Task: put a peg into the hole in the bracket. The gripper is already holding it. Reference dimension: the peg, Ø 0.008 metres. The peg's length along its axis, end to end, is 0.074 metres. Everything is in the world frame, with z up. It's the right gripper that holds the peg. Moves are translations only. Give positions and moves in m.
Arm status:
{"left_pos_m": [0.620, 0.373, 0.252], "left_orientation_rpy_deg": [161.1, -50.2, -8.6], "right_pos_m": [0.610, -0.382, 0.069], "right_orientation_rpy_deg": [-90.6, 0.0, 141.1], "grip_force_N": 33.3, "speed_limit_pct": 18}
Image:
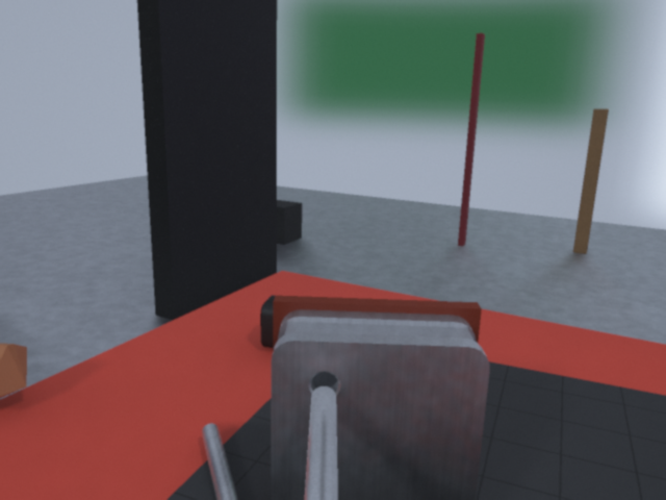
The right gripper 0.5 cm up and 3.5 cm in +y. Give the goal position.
[0.610, -0.347, 0.074]
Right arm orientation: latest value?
[-90.6, 0.0, 141.1]
